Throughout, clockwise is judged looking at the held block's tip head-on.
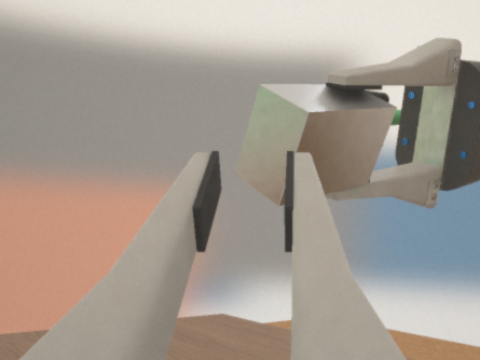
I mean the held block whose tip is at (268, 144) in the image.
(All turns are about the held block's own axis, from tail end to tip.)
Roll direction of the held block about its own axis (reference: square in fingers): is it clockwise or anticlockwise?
Clockwise
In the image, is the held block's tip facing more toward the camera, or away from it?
Toward
